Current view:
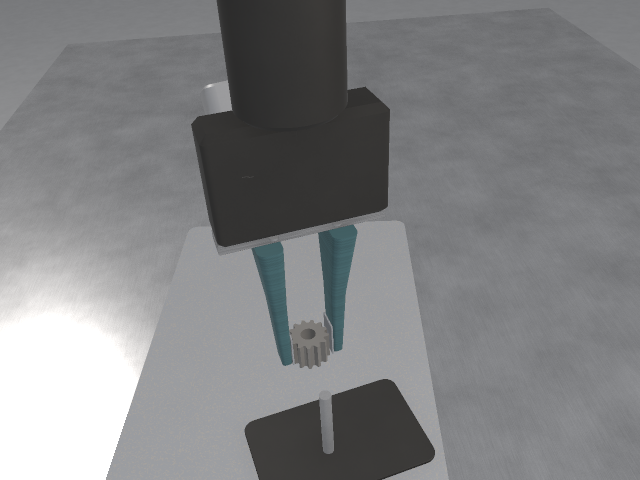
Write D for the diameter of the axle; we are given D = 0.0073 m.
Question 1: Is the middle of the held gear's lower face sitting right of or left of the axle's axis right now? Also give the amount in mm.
7.5 mm left

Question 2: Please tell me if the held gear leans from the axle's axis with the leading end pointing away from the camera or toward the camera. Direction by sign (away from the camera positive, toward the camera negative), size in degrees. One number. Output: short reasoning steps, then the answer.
Leading end at (309, 353)
10 mm back along its center line: (308, 342)
If it were straight, that would be at (308, 342)
The difference has a component of 0.0 px toward the camera
At about 1.16 px/mm, that's 0.0 / 1.16 = 0.0 mm
Its top leans asin(0.0 / 10) = 0° that way
Answer: 0

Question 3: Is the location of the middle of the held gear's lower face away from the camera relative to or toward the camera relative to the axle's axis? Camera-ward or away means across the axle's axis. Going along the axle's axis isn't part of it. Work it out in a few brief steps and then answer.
Leading end at (309, 353), axle at (325, 395)
Gap along the axis ≈ 3.9 mm
Pushed straight on, it lands at (310, 358)
Its miss has a component of 38.0 px away from the camera
Scale that way ≈ 1.25 px/mm
Offset = 38.0 / 1.25 = 30.4 mm
Answer: Away

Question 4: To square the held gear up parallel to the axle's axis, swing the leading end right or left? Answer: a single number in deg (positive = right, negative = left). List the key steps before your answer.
Leading end at (309, 353)
10 mm back along its center line: (308, 342)
If it were straight, that would be at (308, 342)
The difference has a component of 0.0 px right
At about 1.61 px/mm, that's 0.0 / 1.61 = 0.0 mm
Its top leans asin(0.0 / 10) = 0° that way
Answer: 0
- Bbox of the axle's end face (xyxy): [318, 390, 331, 400]
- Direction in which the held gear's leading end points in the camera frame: [0.05, 0.81, 0.59]
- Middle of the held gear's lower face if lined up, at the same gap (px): (324, 390)
